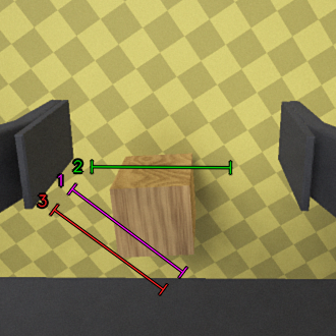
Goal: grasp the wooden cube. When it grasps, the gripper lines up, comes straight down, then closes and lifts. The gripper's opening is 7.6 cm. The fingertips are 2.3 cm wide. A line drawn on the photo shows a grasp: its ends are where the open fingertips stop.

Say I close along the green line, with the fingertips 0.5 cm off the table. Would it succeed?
Yes
